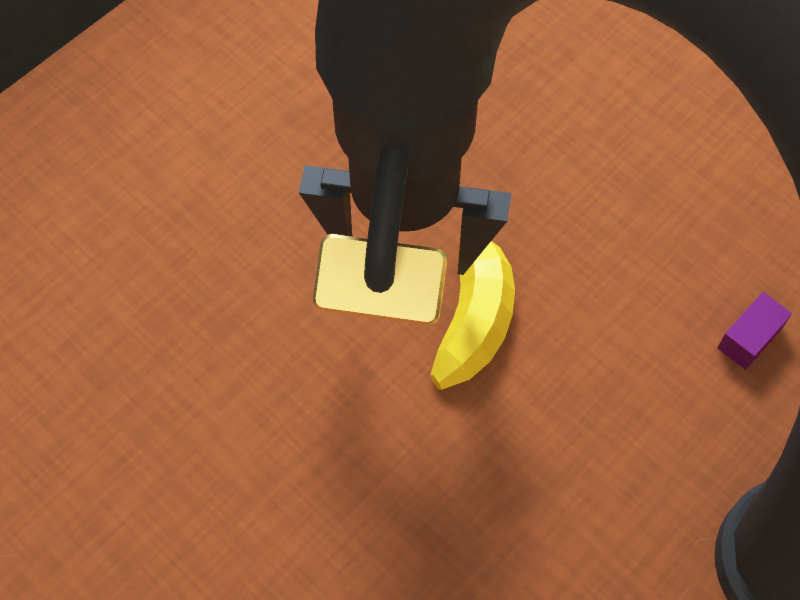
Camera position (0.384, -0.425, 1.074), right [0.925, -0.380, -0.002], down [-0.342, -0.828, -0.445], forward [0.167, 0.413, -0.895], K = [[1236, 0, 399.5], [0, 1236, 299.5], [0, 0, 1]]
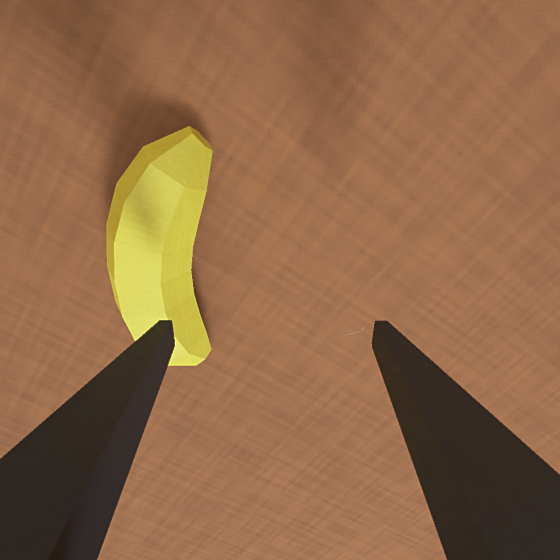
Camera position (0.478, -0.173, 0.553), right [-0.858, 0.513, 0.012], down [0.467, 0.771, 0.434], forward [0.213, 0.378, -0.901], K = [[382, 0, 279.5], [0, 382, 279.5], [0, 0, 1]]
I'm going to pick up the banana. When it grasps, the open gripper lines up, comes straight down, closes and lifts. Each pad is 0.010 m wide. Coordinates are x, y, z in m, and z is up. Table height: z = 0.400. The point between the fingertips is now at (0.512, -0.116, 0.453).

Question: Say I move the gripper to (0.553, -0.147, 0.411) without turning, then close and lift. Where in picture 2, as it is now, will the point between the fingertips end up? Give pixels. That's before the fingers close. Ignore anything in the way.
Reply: (146, 263)

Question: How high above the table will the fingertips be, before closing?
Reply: 0.011 m

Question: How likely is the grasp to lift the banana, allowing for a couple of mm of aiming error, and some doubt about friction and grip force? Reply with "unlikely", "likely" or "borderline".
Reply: likely
